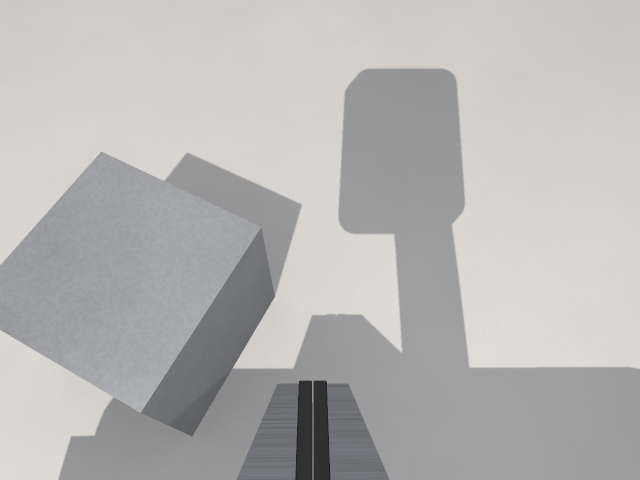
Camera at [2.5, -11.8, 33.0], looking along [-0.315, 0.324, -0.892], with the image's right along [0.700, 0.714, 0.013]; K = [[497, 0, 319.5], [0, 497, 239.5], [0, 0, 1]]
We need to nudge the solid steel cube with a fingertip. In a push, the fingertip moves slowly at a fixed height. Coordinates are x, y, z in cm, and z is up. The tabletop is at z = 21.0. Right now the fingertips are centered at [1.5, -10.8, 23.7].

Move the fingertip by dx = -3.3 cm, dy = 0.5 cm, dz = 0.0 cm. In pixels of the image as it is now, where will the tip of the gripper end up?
[218, 265]

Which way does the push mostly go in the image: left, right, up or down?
up

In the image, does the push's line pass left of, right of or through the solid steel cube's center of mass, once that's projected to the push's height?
Right of it

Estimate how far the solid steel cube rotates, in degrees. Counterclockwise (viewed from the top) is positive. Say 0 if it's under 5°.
17
